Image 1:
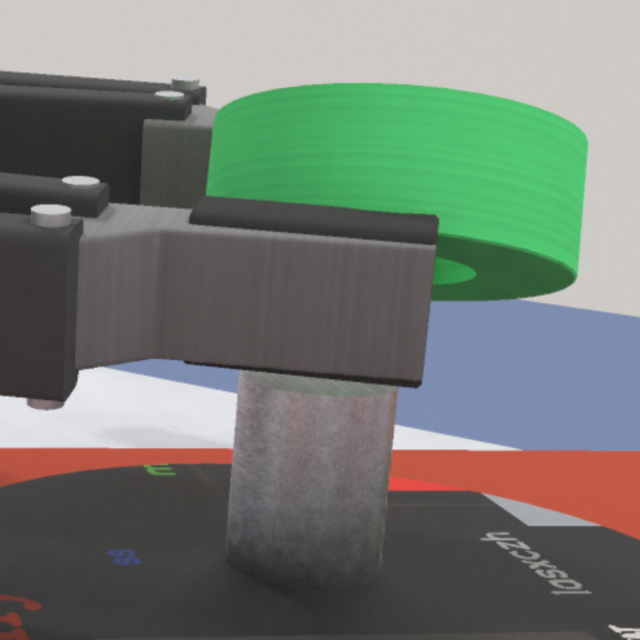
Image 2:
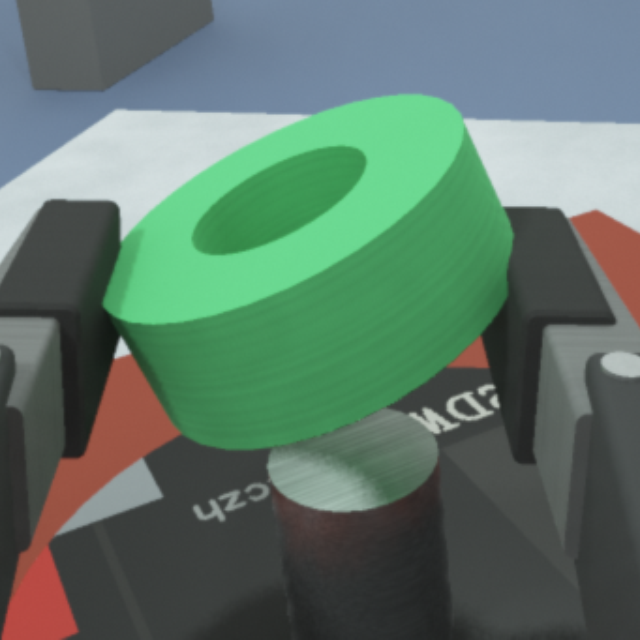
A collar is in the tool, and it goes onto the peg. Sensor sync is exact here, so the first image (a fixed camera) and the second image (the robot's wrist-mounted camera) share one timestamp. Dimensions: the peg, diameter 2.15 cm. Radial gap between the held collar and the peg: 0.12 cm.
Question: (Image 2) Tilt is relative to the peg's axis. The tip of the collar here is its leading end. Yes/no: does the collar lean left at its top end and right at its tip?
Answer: yes
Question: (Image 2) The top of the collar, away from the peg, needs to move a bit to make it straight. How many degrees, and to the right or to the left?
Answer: 19° to the right
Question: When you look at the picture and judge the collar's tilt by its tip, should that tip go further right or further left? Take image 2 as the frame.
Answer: The tip should go further left.
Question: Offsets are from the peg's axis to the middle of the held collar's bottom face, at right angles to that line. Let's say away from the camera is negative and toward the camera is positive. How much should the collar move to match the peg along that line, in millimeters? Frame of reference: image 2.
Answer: +7.3 mm
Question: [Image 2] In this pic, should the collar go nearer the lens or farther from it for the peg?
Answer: Nearer
